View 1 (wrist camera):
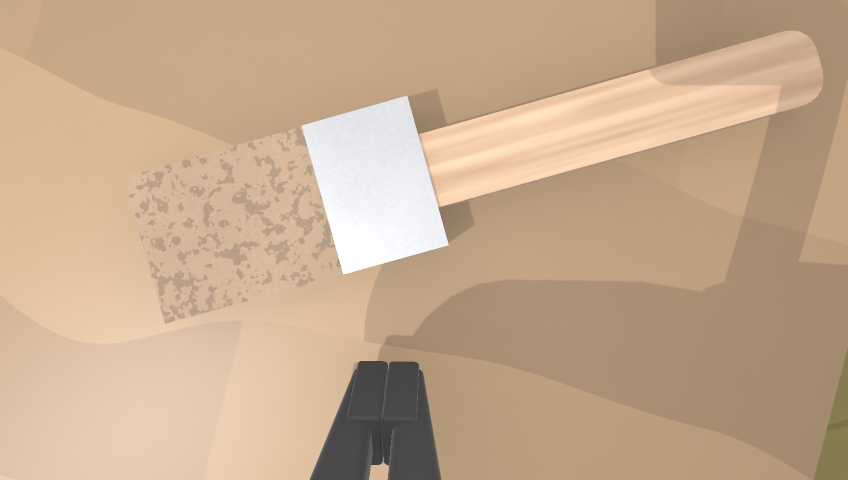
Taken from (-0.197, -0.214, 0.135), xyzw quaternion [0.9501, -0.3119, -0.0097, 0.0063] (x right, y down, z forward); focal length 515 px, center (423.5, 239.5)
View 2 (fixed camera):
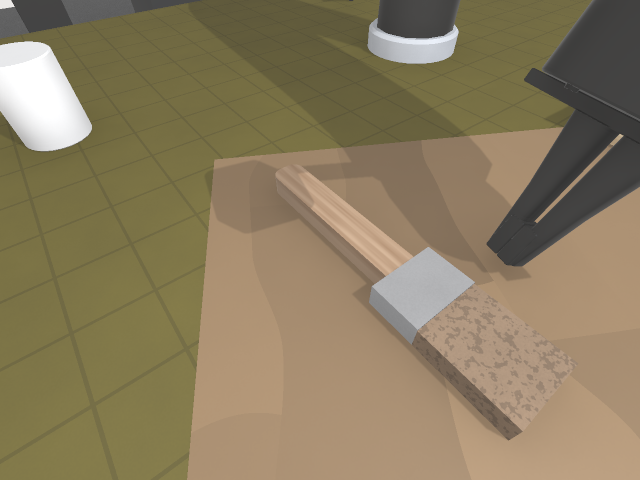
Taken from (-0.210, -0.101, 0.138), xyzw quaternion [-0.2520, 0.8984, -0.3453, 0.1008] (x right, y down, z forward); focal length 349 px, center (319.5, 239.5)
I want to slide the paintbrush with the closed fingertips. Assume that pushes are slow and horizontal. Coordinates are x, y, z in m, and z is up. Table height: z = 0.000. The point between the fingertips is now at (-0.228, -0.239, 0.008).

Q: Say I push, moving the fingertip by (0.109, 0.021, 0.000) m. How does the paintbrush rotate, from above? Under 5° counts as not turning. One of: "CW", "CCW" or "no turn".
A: CCW

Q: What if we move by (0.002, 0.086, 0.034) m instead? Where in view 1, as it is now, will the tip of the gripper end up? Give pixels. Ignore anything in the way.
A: (100, 52)

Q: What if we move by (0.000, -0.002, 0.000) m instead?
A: (394, 389)

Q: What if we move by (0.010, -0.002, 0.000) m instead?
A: (427, 366)
